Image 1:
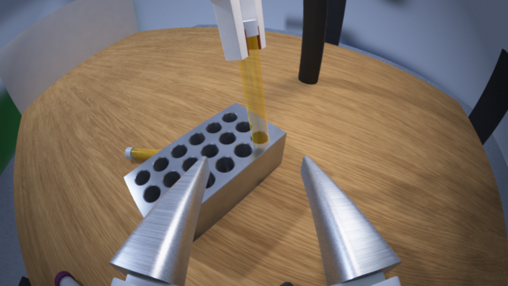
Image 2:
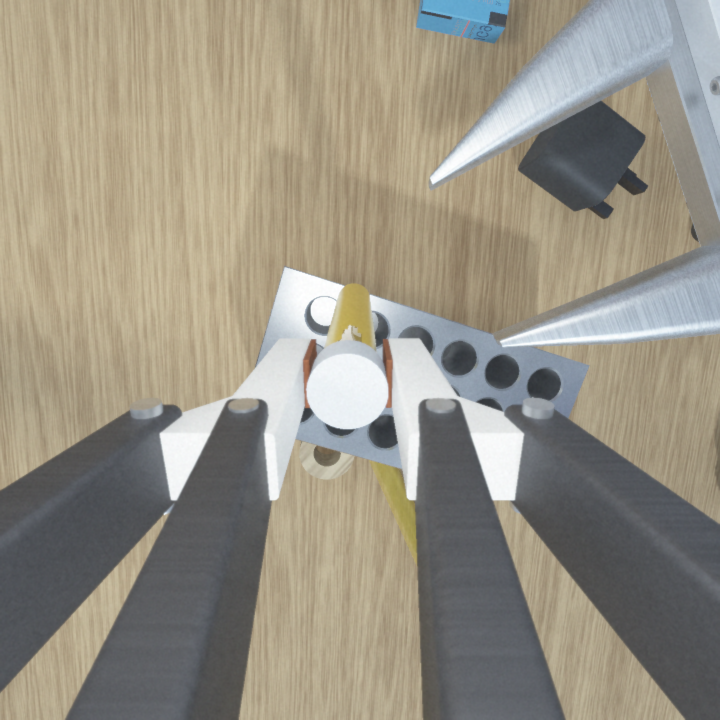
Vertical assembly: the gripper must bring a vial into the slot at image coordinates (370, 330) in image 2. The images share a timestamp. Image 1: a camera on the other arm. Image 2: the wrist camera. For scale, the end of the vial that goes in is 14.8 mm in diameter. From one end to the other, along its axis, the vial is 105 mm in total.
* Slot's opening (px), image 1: (243, 149)
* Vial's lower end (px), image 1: (261, 143)
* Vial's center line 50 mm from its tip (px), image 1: (254, 93)
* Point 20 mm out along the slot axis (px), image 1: (241, 134)
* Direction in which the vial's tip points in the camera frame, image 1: [0.13, 0.75, 0.64]
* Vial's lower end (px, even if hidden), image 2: (353, 299)
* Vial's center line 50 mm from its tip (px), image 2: (351, 328)
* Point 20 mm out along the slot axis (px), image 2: (375, 335)
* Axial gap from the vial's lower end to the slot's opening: 0.0072 m
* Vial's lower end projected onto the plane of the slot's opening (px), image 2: (353, 299)
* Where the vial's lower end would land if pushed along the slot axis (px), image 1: (261, 148)
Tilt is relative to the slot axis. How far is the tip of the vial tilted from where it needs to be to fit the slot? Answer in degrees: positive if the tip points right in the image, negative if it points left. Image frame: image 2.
+4°
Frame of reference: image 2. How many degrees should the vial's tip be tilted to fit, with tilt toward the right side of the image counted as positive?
-4°
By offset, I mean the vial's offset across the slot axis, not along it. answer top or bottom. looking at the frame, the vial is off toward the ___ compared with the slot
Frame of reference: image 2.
top
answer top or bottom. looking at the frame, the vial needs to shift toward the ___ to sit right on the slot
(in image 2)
bottom
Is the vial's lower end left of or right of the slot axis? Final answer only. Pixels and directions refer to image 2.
Left
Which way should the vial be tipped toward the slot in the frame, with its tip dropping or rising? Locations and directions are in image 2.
dropping
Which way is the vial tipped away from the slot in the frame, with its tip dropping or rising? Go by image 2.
rising
